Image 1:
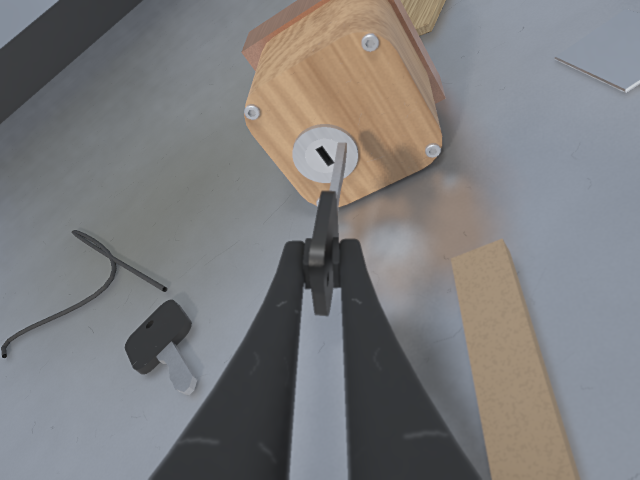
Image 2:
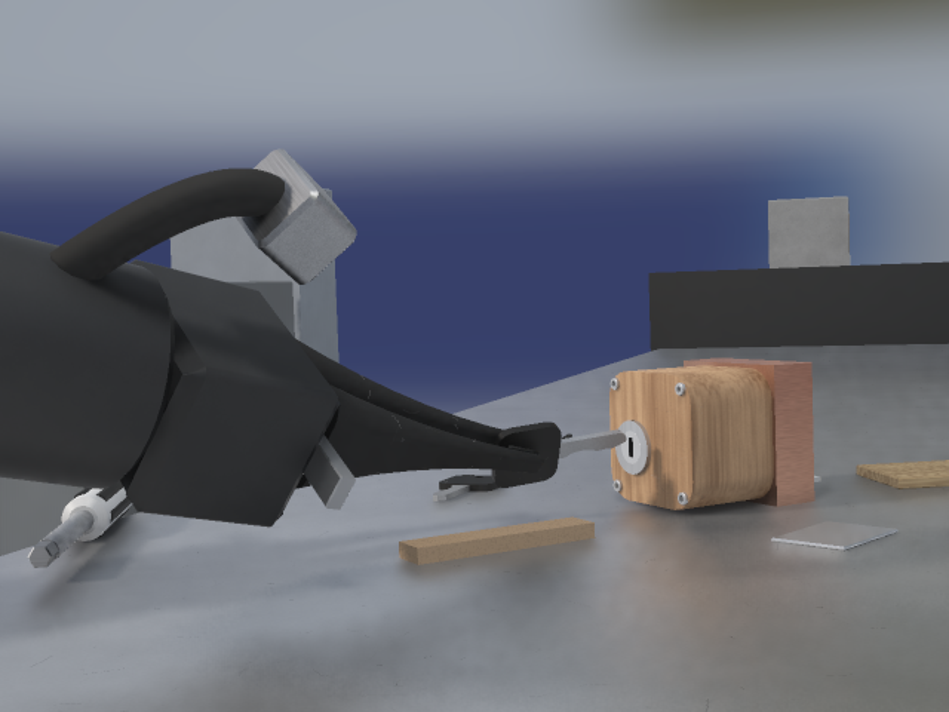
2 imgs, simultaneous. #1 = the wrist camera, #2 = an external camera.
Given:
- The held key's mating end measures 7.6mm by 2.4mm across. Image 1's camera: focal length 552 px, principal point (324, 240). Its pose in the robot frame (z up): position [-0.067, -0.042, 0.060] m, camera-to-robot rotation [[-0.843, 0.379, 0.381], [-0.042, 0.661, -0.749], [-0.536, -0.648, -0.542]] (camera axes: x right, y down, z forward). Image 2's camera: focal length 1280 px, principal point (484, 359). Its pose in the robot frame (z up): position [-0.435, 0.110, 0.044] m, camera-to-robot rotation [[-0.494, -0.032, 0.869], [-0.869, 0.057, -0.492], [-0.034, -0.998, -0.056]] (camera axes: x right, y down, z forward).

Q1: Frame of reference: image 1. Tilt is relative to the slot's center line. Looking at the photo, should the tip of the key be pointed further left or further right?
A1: It should be pointed further left.

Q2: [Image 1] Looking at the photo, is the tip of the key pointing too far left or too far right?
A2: It's pointing too far right.

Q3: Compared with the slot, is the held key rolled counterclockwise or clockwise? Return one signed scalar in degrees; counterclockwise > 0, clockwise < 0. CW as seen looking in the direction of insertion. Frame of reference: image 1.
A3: -29.8

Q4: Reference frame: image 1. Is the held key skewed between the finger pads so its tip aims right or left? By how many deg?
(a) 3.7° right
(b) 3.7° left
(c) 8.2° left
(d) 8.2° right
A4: d

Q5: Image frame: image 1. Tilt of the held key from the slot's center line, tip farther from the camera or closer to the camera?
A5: closer

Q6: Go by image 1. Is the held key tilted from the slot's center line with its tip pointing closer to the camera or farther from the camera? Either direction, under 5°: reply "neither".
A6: closer

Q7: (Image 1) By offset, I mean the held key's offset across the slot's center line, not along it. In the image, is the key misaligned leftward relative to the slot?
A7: No

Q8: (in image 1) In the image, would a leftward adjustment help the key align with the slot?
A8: Yes

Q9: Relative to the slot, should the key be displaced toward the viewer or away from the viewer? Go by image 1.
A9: Away from the viewer
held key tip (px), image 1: (343, 145)
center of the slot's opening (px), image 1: (325, 156)
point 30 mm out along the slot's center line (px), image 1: (321, 211)
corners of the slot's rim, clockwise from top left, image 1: (315, 149), (322, 145), (335, 162), (327, 166)
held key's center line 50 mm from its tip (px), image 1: (321, 275)
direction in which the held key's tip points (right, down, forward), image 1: [0.13, -0.77, 0.63]
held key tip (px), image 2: (625, 437)
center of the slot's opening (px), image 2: (631, 447)
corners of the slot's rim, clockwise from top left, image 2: (628, 437), (632, 437), (633, 457), (629, 456)
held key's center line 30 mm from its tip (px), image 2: (556, 449)
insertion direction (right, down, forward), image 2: [0.87, -0.06, 0.49]
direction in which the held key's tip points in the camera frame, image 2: [0.93, -0.14, 0.34]
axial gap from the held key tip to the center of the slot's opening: 10.8 mm
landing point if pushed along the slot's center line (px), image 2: (646, 435)
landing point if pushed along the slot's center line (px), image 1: (343, 127)
